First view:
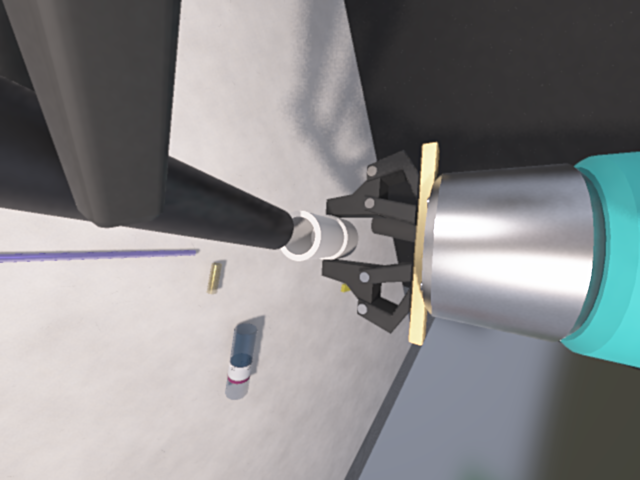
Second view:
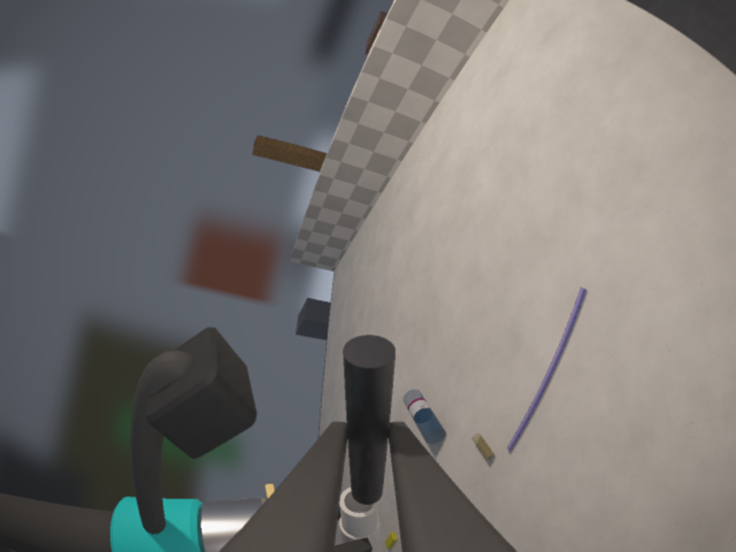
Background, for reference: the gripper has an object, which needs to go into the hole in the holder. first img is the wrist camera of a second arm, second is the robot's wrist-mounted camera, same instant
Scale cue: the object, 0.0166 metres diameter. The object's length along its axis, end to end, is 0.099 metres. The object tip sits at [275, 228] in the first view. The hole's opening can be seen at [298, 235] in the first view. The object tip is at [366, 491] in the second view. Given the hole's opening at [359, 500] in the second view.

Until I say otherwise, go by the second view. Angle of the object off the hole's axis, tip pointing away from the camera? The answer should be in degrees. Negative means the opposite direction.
7
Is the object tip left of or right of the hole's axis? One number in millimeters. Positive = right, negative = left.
4.0
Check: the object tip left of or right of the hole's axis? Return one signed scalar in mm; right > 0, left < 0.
4.0
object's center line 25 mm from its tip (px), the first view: [226, 214]
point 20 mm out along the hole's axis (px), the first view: [268, 233]
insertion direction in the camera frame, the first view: [0.44, 0.02, 0.90]
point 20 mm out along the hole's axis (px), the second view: [359, 481]
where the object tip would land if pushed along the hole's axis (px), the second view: [366, 501]
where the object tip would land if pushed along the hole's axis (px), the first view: [291, 230]
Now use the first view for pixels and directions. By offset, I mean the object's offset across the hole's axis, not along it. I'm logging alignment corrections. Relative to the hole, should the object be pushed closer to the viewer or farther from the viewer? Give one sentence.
It should be pushed closer to the viewer.
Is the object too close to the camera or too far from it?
Too far
